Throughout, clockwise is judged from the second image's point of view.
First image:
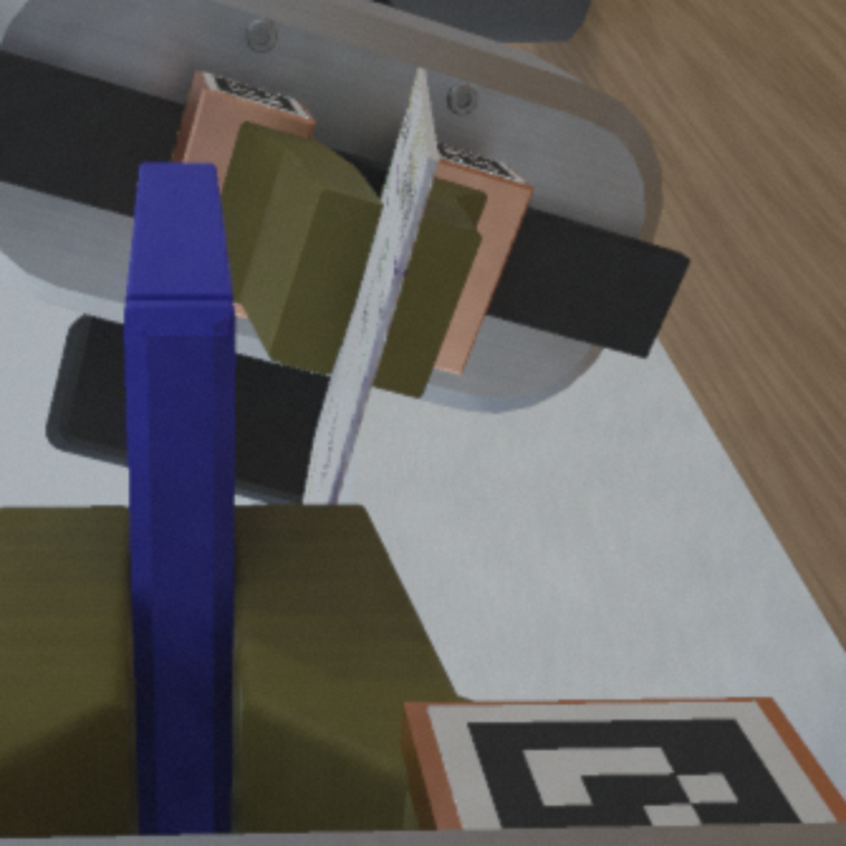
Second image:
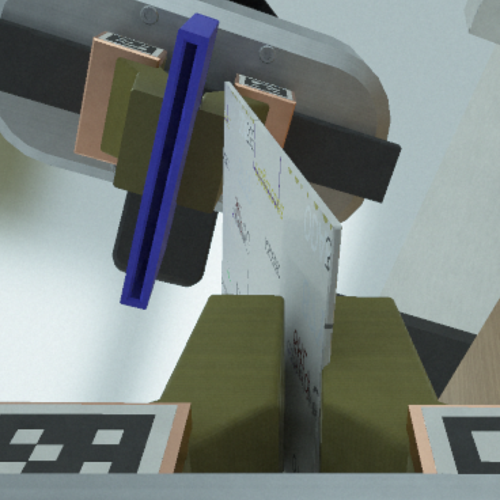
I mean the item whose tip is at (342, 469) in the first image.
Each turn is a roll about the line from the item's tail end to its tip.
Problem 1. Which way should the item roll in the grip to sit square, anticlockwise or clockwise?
anticlockwise
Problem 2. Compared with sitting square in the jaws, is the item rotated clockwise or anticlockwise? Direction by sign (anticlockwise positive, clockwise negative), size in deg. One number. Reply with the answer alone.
-3
